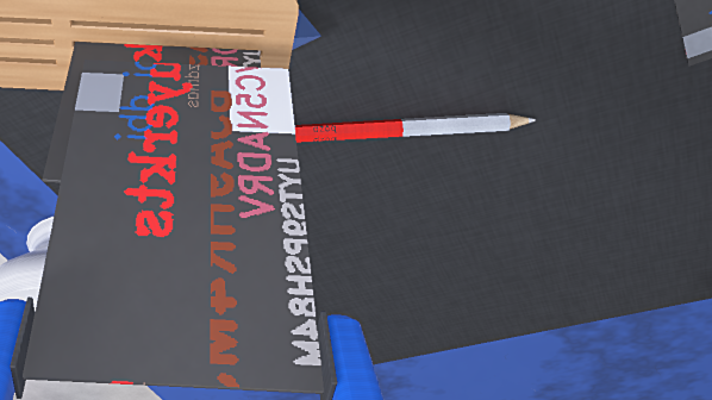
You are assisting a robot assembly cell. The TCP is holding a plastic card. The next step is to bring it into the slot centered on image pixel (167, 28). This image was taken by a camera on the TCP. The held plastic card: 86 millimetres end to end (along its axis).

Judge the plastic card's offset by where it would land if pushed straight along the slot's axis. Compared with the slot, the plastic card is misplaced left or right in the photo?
Right
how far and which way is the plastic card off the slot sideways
5.8 mm right
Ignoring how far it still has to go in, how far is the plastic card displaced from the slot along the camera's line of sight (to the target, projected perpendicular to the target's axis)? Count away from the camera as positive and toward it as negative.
-1.3 mm
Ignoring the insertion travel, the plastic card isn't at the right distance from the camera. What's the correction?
Move it farther from the camera.
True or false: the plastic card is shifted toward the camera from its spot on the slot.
True
